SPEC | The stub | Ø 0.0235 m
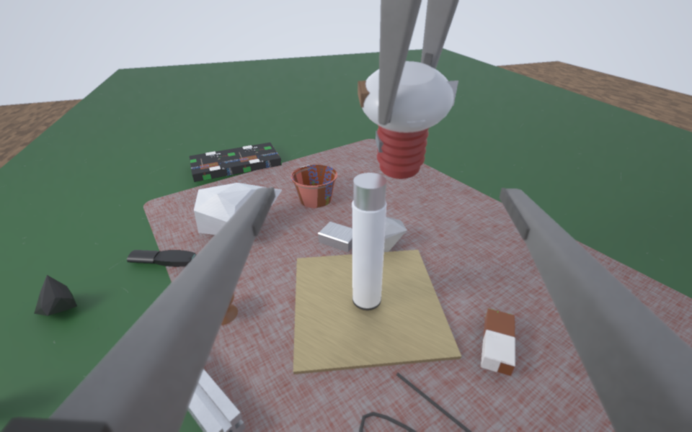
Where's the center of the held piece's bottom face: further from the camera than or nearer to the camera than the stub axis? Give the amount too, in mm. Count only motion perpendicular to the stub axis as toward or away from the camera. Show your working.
Leading end at (399, 166), stub at (370, 180)
Gap along the axis ≈ 3.6 mm
Pushed straight on, it lands at (399, 170)
Its miss has a component of 11.1 px further from the camera
Scale that way ≈ 0.64 px/mm
Offset = 11.1 / 0.64 = 17.3 mm
Final answer: further, 17.3 mm
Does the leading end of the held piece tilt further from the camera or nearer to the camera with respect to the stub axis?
further
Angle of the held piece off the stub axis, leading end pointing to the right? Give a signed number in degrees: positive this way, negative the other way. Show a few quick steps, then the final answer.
Leading end at (399, 166)
50 mm back along its center line: (405, 104)
If it were straight, that would be at (405, 97)
The difference has a component of 0.1 px to the left
At about 1.55 px/mm, that's 0.1 / 1.55 = 0.1 mm
Its back end leans asin(0.1 / 50) = 0° that way
Final answer: 0
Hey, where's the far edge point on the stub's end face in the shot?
(371, 172)
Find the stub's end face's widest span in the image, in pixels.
33 px
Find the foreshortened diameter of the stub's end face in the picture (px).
16 px
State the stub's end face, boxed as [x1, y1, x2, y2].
[353, 172, 386, 188]
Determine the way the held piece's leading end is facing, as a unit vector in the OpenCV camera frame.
[0.04, 0.69, 0.72]
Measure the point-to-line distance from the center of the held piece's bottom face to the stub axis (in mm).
27.1 mm
